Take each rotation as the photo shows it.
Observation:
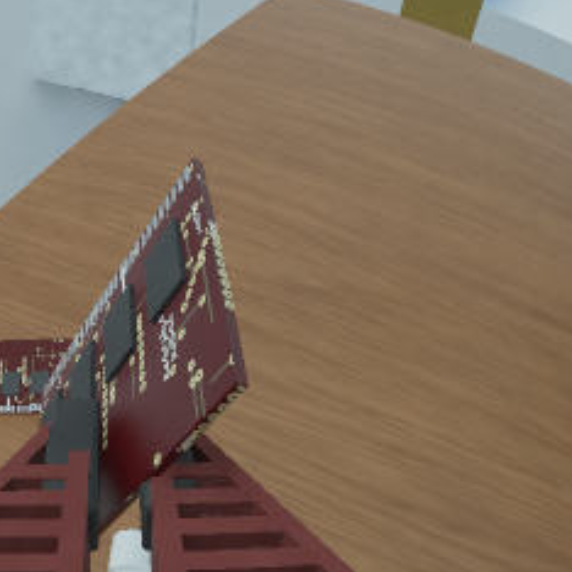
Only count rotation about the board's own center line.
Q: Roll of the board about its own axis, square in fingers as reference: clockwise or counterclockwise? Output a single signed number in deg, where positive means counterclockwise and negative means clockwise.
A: -27.2
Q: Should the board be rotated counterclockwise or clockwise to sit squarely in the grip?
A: counterclockwise
